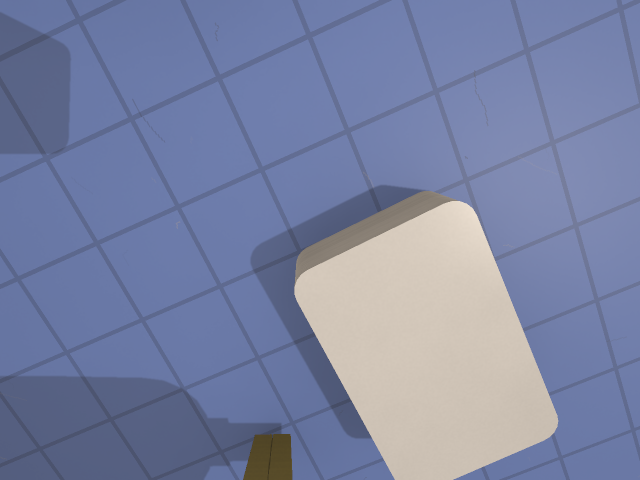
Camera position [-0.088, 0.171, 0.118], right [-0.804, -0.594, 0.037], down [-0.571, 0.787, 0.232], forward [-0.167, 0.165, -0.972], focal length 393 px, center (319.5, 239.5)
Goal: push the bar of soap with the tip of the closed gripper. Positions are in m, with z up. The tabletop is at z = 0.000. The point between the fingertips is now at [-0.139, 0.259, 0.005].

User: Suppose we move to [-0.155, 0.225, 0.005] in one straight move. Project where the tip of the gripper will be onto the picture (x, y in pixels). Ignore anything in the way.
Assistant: [373, 406]

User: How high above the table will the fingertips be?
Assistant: 0.005 m

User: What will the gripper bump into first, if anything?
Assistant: The bar of soap
